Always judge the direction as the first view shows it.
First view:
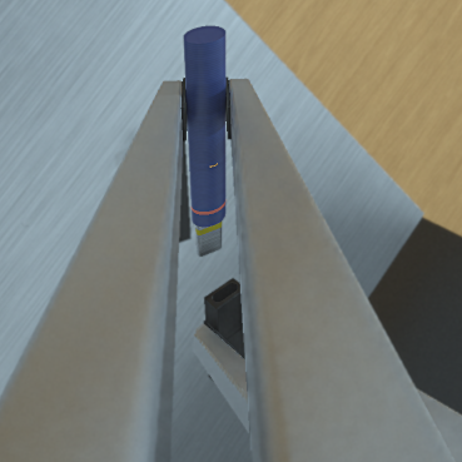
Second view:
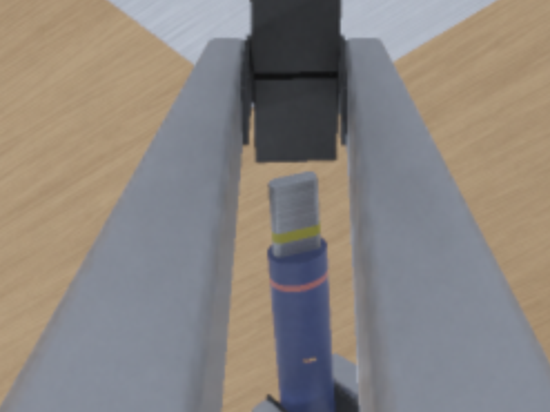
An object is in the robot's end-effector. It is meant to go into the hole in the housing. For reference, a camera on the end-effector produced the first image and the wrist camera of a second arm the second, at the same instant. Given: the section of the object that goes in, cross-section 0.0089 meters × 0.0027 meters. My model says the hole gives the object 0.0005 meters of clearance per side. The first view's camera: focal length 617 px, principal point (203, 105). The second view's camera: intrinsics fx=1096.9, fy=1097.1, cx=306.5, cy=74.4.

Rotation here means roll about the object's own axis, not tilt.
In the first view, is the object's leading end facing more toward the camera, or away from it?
away

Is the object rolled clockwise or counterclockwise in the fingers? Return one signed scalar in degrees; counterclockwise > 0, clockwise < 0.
26.0

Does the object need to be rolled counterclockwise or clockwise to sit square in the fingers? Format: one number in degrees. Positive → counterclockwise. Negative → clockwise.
-26.0
